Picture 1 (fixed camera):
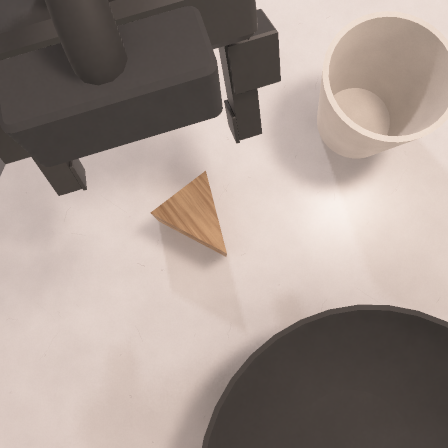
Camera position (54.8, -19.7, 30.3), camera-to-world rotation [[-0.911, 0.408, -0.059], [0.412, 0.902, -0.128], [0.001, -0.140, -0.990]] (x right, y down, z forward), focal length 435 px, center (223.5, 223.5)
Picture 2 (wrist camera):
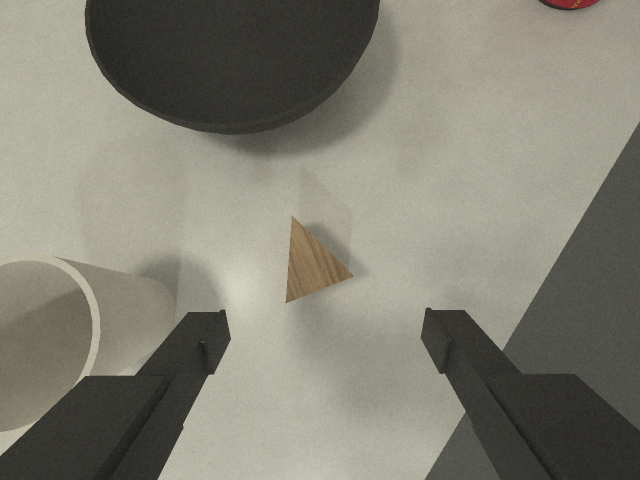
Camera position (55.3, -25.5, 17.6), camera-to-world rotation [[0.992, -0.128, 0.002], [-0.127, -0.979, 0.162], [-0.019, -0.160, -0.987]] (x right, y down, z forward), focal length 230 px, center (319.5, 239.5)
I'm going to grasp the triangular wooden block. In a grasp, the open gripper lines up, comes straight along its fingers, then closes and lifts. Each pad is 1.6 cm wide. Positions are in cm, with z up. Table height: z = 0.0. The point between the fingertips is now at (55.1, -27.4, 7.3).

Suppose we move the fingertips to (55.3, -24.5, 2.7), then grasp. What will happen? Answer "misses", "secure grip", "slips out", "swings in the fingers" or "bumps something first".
secure grip

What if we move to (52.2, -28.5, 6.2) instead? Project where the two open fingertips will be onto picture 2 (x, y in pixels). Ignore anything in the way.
(178, 351) and (355, 350)

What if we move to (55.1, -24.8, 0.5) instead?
(264, 269) and (376, 268)

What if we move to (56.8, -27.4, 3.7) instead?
(283, 308) and (426, 306)

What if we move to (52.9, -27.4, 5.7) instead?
(198, 323) and (364, 322)

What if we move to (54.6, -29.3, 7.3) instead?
(219, 371) and (419, 370)

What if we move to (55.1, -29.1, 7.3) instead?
(231, 365) and (430, 365)

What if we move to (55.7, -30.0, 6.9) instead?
(250, 381) and (444, 381)

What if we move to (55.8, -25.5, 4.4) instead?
(260, 276) and (407, 275)
